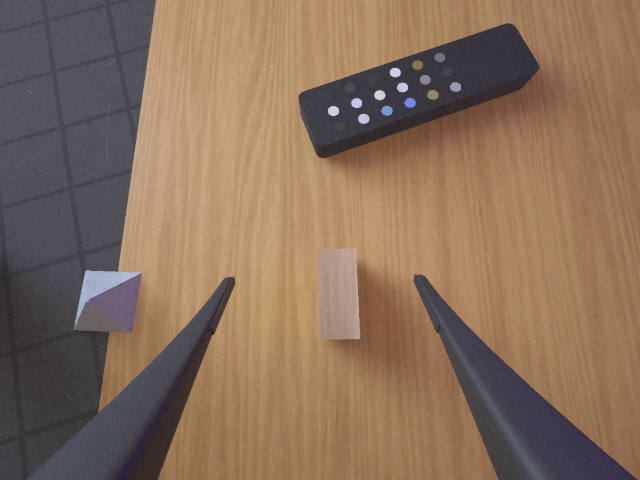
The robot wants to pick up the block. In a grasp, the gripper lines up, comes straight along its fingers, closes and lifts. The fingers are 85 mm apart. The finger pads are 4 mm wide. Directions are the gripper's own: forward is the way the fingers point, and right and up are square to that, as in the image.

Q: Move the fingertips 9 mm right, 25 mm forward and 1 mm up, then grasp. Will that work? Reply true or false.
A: true

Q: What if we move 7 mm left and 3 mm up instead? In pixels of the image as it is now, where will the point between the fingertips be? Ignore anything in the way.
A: (308, 272)

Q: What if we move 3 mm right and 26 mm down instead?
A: (330, 319)

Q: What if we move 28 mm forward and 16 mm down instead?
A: (324, 273)
